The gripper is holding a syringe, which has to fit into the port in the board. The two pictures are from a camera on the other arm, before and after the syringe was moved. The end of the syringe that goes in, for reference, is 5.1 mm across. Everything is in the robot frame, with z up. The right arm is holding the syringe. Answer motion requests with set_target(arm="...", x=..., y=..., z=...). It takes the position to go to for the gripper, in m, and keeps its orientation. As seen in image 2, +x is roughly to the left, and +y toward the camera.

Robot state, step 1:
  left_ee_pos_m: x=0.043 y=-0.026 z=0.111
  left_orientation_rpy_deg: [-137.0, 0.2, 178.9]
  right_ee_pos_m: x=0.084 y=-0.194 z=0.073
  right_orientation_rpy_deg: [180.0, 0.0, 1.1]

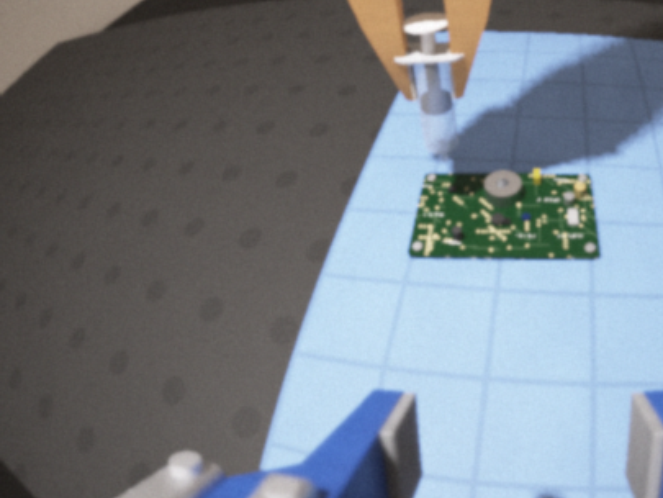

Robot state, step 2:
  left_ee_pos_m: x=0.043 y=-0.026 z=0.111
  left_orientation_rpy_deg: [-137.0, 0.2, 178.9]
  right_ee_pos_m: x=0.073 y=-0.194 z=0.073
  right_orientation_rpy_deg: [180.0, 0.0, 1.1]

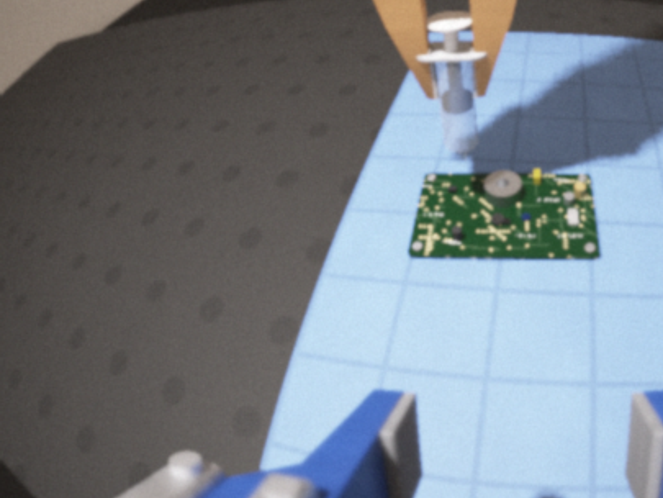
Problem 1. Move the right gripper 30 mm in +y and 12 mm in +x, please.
set_target(arm="right", x=0.085, y=-0.164, z=0.073)
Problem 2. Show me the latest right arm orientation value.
[180.0, 0.0, 1.1]
